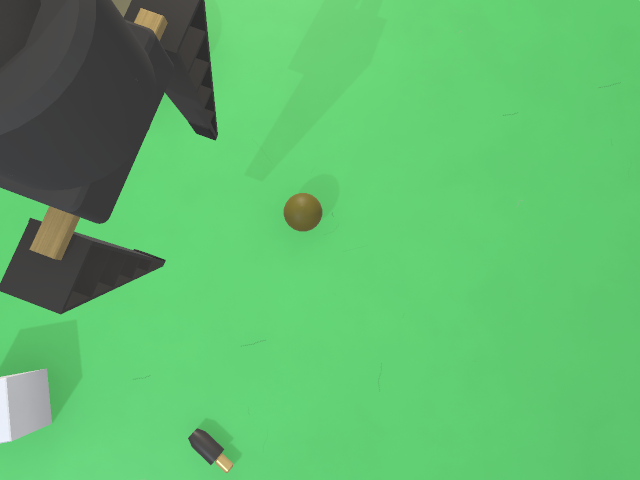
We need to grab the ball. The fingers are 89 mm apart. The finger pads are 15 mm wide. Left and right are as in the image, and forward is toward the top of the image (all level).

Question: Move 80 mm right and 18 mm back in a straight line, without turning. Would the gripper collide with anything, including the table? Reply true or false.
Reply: false
